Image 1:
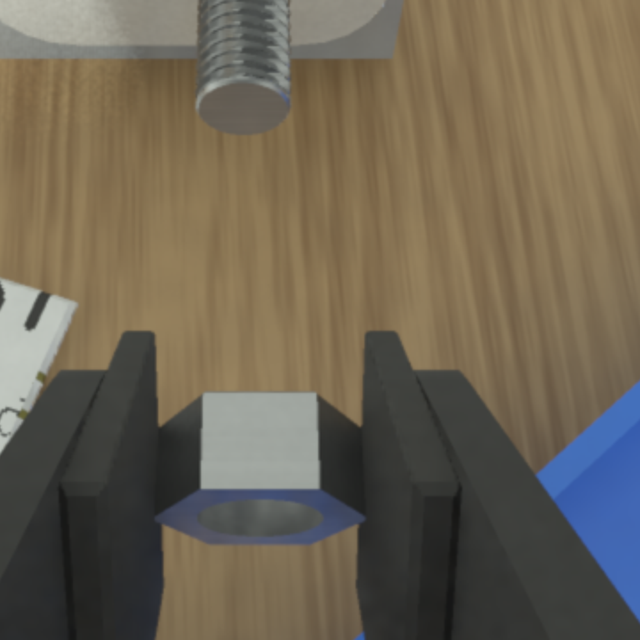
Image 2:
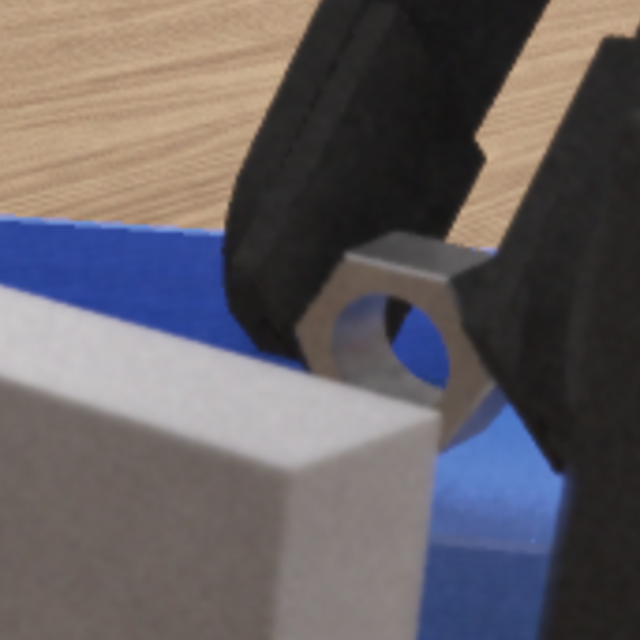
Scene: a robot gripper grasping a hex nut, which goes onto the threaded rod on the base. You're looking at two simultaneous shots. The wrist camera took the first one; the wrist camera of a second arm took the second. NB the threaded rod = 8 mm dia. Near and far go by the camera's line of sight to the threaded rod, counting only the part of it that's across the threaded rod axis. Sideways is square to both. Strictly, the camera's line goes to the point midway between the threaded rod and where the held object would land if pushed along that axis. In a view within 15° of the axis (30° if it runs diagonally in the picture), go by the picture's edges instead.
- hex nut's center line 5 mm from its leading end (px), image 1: (260, 493)
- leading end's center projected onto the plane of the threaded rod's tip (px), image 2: (155, 432)
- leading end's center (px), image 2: (388, 355)
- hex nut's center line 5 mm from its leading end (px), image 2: (427, 336)
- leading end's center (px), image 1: (259, 426)
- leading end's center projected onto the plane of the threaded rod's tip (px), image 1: (259, 111)
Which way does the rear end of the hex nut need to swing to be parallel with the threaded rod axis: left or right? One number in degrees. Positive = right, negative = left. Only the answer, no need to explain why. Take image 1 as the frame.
0
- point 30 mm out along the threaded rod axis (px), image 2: (433, 349)
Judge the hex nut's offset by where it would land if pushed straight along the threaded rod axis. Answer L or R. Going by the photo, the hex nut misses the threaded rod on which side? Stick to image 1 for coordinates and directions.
R
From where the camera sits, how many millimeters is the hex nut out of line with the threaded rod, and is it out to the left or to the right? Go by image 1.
1 mm, to the right
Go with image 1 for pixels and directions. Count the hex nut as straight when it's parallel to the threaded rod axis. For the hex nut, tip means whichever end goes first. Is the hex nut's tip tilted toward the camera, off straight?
No.
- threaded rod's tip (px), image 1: (243, 110)
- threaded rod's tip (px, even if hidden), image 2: (174, 435)
